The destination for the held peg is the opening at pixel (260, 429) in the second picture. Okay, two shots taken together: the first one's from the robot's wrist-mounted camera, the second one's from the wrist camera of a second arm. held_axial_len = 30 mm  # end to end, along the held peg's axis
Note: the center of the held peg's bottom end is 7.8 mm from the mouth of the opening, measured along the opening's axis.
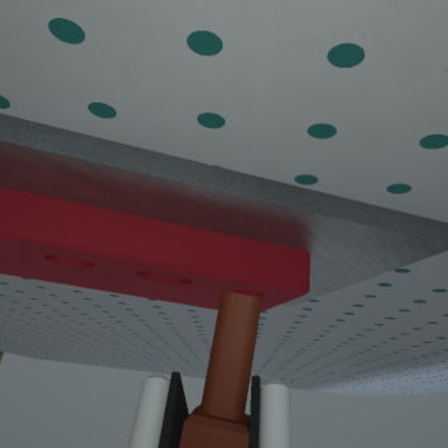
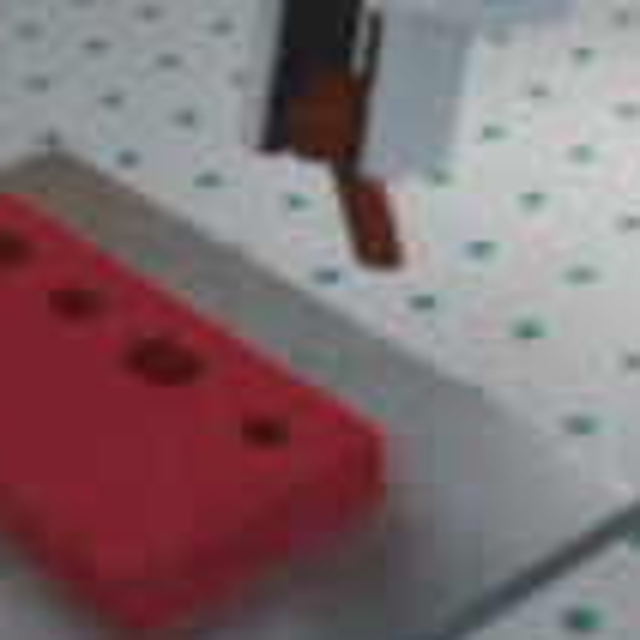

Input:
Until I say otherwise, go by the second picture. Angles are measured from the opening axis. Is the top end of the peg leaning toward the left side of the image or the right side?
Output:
Left side
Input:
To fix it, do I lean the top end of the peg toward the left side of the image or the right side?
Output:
Right side
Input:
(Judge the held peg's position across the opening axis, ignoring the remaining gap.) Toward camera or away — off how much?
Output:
30 mm away from the camera.
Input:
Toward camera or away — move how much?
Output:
30 mm toward the camera.
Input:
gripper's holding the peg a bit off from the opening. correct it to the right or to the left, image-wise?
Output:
to the left
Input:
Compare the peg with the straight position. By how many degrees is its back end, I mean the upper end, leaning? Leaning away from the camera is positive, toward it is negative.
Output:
-5.5°
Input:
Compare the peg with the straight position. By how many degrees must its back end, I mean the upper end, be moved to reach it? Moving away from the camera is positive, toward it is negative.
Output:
+5.5°
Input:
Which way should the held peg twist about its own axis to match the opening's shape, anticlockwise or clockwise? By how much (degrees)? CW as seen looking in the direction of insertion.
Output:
clockwise, 21.1°
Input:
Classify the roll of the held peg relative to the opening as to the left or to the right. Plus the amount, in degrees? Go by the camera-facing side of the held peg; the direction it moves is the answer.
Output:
right, 21.1°
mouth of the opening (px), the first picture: [249, 293]
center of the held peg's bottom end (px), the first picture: [242, 294]
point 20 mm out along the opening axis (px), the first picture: [241, 376]
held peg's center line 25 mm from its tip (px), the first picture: [216, 443]
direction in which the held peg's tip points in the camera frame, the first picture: [0.18, -0.92, 0.35]
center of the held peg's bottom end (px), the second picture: [380, 260]
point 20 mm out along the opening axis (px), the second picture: [247, 307]
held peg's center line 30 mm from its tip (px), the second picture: [334, 92]
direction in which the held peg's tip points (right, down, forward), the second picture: [0.22, 0.76, 0.61]
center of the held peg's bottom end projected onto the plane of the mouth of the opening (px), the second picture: [383, 304]
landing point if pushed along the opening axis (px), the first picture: [245, 255]
